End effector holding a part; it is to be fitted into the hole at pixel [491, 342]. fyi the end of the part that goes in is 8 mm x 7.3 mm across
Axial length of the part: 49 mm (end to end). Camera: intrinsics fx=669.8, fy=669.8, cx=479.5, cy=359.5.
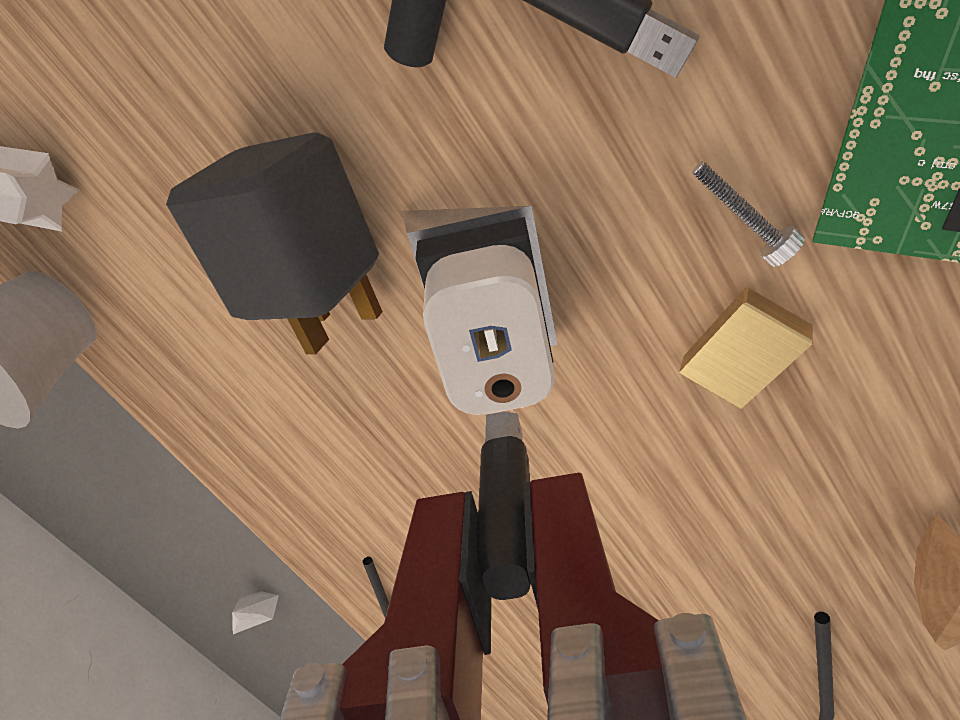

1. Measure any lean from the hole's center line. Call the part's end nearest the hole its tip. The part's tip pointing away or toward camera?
away

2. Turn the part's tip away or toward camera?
toward

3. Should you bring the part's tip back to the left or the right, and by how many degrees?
The left, 3°

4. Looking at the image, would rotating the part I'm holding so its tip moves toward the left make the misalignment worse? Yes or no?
No

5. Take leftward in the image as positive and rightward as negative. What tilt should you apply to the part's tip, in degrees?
3°

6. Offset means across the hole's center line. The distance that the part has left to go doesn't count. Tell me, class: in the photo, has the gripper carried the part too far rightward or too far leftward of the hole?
It has carried it too far rightward.

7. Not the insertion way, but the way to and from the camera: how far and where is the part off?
10.5 mm too far from the camera
